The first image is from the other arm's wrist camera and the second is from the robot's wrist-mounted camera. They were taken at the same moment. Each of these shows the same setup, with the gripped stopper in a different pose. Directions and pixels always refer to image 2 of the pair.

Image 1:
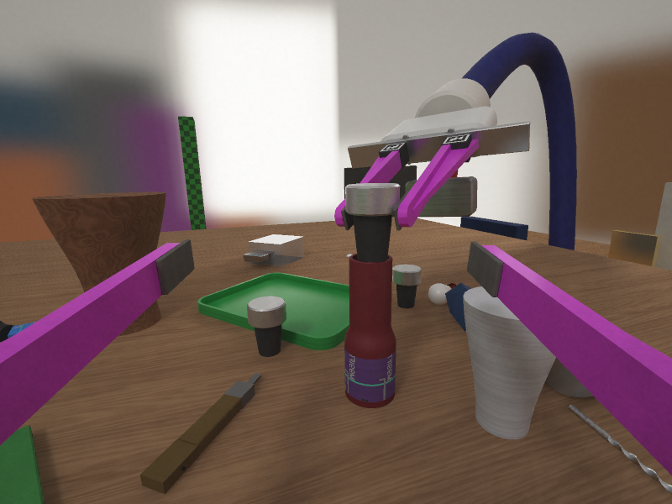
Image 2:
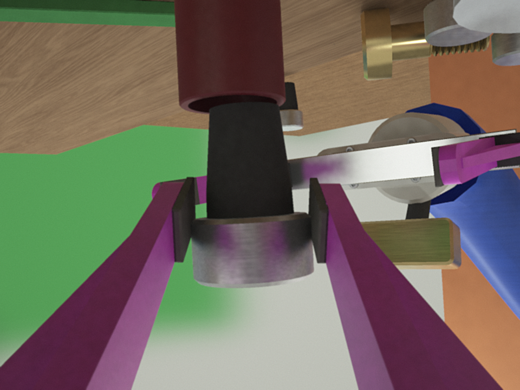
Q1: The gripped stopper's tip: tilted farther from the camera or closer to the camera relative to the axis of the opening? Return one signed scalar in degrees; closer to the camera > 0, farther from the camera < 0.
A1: 2
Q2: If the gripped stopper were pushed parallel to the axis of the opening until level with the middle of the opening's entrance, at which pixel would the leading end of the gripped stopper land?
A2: x=244, y=106
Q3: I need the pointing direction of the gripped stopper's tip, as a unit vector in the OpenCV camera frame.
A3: [-0.06, -1.00, 0.00]

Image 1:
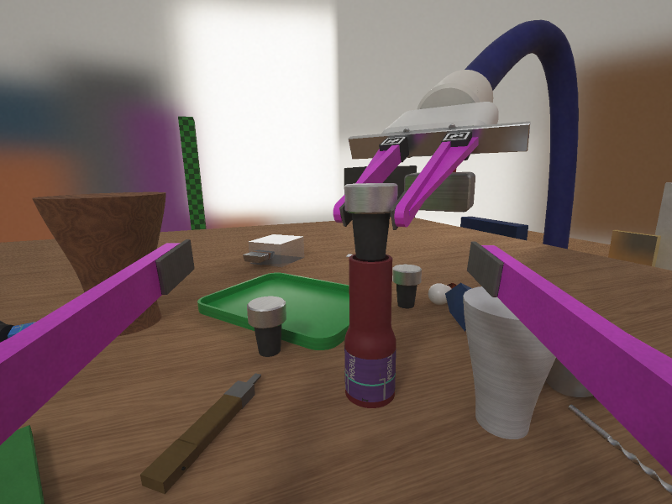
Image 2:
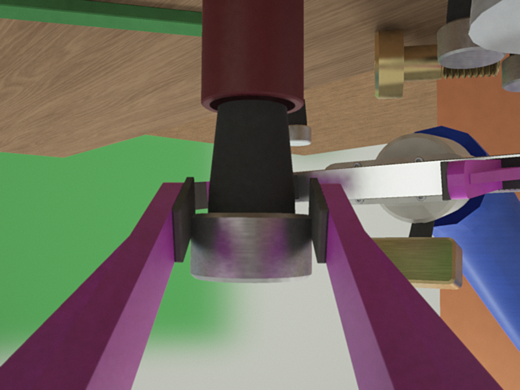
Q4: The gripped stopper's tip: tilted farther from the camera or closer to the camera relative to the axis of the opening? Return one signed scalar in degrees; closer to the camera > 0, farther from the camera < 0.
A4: 0
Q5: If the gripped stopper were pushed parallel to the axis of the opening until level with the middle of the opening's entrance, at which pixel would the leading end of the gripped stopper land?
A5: x=252, y=106
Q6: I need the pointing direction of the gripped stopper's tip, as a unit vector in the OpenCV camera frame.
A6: [0.01, -1.00, 0.06]

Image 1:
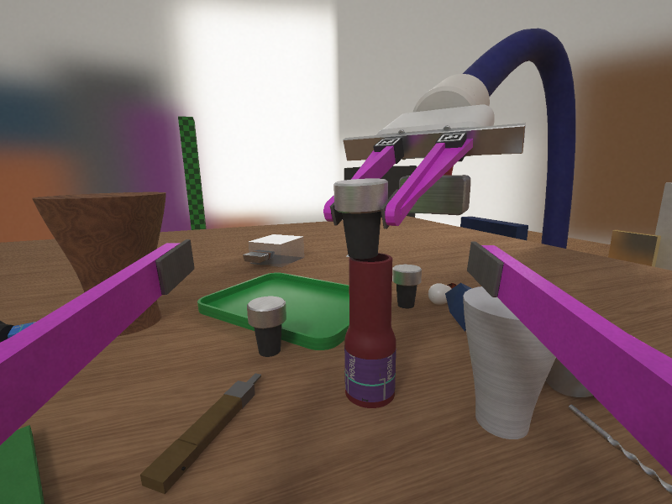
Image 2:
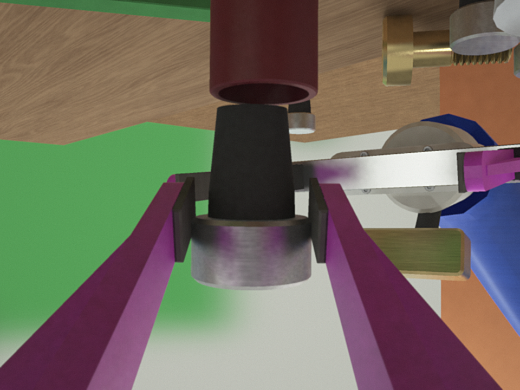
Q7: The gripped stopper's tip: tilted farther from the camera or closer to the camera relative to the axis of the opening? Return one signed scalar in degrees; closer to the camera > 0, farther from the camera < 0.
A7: 4
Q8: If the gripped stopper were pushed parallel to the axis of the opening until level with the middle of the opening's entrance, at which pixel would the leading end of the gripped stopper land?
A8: x=252, y=98
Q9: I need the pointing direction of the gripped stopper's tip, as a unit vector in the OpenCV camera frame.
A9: [0.01, -1.00, -0.04]

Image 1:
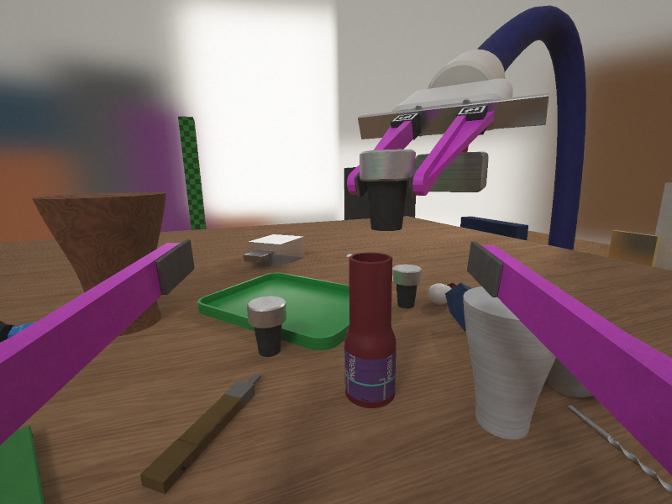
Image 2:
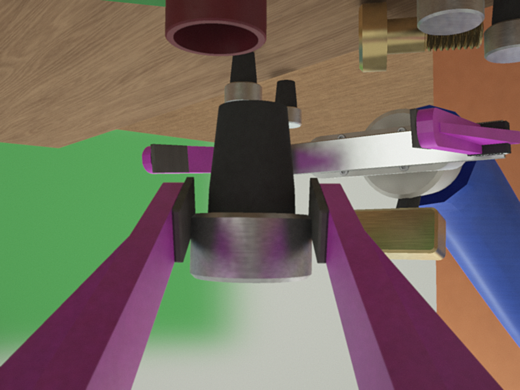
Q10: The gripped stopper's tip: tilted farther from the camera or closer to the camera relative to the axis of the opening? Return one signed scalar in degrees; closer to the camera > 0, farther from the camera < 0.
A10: 0
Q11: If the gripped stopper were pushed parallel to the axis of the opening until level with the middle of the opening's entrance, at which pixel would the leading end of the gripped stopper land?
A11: x=253, y=39
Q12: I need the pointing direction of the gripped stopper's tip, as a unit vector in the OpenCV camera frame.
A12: [0.01, -1.00, 0.06]

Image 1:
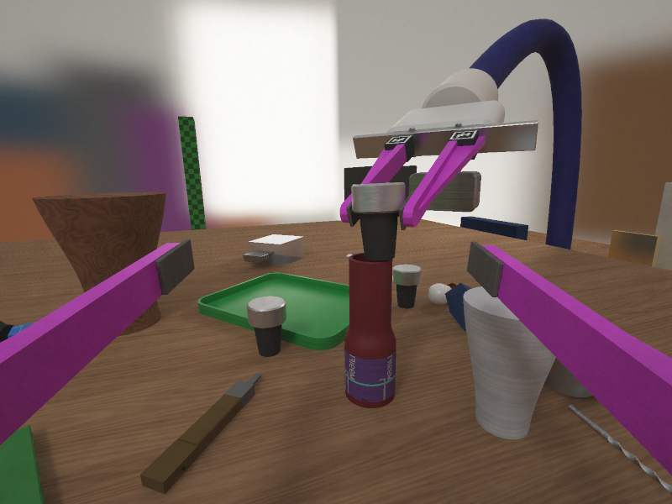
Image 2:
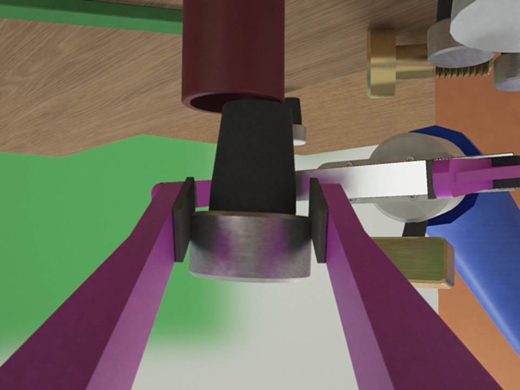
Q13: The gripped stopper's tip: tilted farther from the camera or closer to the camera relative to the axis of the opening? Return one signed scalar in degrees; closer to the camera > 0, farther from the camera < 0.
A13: 0
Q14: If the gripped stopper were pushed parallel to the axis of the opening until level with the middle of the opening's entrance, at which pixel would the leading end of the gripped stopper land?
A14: x=257, y=105
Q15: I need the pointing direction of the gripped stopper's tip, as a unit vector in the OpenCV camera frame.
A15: [0.05, -1.00, 0.07]

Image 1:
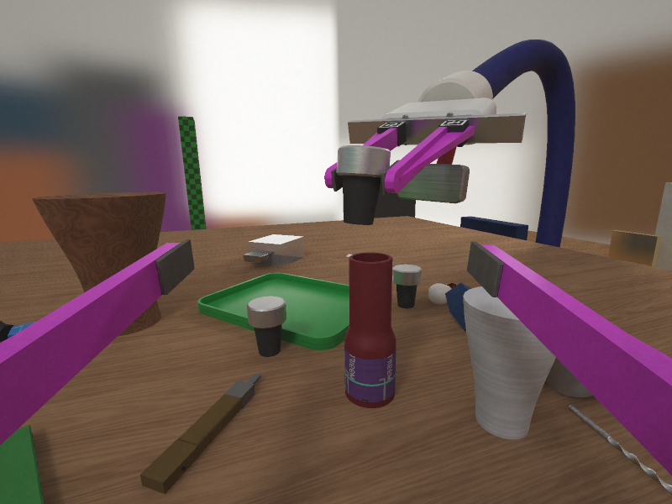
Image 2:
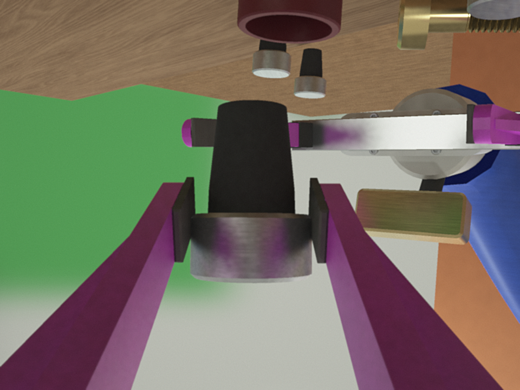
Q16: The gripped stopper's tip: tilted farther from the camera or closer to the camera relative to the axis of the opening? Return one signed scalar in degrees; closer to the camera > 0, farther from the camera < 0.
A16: -4
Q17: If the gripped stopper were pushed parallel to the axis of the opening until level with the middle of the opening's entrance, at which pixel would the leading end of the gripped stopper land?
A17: x=257, y=28
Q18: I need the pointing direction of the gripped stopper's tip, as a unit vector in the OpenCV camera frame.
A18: [0.01, -1.00, 0.06]
